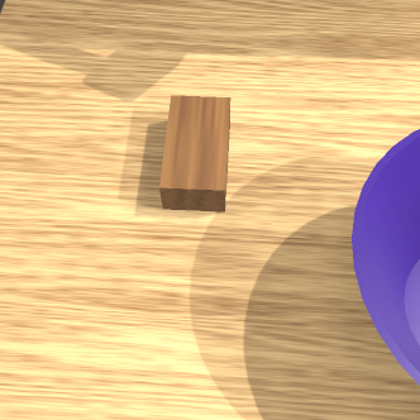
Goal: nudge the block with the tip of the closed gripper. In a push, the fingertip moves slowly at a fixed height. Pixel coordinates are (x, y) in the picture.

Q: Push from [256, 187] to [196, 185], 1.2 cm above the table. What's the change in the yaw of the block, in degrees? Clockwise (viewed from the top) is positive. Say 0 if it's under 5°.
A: 35

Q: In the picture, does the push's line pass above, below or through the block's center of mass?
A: Below it

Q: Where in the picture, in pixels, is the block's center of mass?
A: [197, 152]

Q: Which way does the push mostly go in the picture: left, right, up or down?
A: left
